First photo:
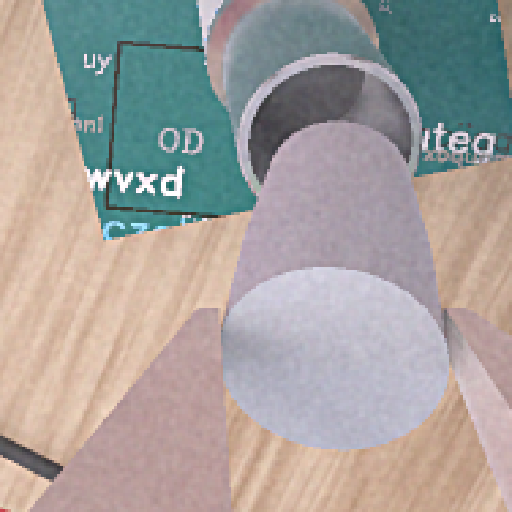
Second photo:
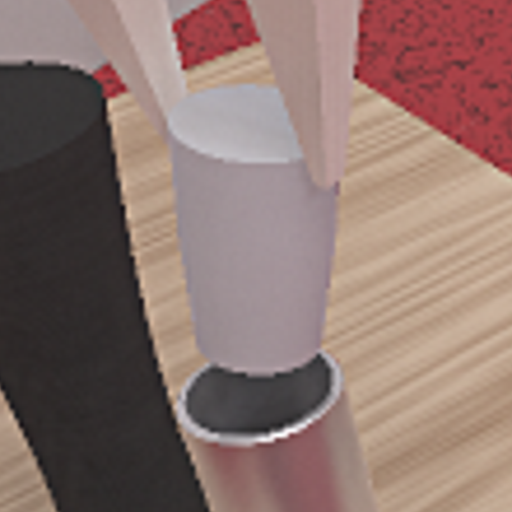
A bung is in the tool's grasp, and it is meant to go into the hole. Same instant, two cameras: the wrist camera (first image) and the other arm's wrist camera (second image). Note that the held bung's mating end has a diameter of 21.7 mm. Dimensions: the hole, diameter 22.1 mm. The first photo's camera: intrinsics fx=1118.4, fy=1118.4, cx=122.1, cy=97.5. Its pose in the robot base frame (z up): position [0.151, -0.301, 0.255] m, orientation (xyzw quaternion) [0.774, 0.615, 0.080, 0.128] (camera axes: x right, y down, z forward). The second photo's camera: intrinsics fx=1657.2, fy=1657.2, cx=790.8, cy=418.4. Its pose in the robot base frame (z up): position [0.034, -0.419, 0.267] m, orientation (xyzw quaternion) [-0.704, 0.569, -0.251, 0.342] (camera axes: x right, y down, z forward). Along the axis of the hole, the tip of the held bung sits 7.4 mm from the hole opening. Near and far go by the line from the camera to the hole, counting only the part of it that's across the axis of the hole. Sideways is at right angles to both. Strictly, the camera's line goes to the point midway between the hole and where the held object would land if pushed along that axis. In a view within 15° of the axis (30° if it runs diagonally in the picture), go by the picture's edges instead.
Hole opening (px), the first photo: (330, 143)
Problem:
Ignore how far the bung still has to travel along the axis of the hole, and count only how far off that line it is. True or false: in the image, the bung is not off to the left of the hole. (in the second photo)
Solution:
True
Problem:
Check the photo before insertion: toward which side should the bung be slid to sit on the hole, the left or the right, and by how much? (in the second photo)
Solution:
The left, 2 mm
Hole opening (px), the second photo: (259, 388)
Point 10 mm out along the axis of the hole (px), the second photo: (243, 336)
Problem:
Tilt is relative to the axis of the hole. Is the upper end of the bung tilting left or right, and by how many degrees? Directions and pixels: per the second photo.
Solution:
Right, 13 degrees
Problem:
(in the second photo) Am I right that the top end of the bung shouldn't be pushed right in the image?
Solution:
Yes
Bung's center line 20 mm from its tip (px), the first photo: (334, 271)
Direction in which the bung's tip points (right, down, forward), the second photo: [-0.17, 0.80, 0.58]
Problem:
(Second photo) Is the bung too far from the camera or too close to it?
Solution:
Too far from the camera, by 2 mm.
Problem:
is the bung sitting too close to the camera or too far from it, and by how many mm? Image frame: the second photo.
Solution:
too far from the camera, 2 mm
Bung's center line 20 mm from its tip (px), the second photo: (257, 224)
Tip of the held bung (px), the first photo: (338, 183)
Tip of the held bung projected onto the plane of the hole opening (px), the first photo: (330, 163)
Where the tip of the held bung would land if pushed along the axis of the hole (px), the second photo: (271, 378)
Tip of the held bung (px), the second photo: (259, 339)
